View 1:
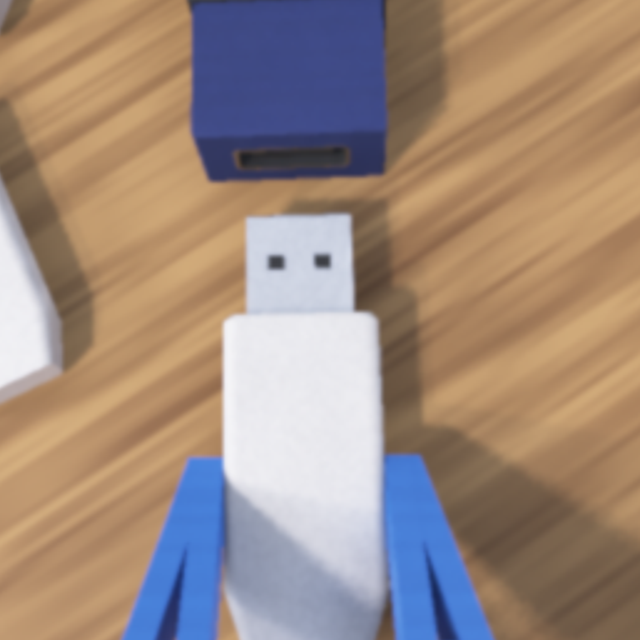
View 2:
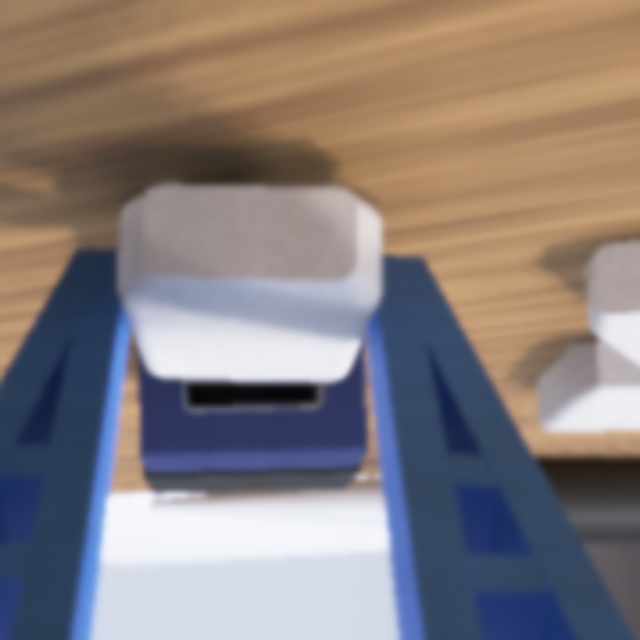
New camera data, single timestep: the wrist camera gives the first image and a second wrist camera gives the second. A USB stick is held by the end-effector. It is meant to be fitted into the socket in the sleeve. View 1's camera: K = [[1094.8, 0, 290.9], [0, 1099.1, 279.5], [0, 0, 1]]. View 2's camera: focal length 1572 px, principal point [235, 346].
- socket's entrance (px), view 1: [292, 157]
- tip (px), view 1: [298, 220]
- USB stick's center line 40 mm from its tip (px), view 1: [306, 577]
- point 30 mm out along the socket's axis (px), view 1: [296, 412]
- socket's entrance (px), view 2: [252, 379]
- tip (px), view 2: [247, 358]
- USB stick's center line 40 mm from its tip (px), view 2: [249, 259]
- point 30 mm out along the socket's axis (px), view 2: [257, 323]
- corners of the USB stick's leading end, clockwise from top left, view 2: [182, 332], [313, 335], [312, 383], [180, 380]
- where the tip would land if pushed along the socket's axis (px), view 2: [246, 370]
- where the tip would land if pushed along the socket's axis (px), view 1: [297, 160]

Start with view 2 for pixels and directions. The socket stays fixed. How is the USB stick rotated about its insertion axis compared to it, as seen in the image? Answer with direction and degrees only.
clockwise 3 degrees

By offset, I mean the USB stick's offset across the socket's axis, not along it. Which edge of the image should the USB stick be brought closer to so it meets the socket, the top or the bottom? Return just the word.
bottom

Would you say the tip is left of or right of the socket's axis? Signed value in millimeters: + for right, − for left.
-1

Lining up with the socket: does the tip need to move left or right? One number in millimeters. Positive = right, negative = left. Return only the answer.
1

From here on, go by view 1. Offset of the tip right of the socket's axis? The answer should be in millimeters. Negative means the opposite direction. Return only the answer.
1

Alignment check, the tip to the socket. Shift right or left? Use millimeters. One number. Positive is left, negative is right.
1
